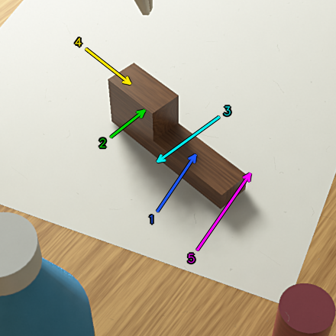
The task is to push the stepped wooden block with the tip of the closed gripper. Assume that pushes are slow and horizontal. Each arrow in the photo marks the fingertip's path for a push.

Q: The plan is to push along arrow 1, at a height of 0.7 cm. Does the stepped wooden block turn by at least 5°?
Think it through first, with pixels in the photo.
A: The push goes from [157, 210] to [195, 155].
In the photo, it goes mostly up.
The center of mass is at [162, 127]. Projected to the push's height, it's at [162, 137].
The push's line passes right of the center of mass.
Pushing up, right of the center of mass, turns it counterclockwise.
Answer: Yes
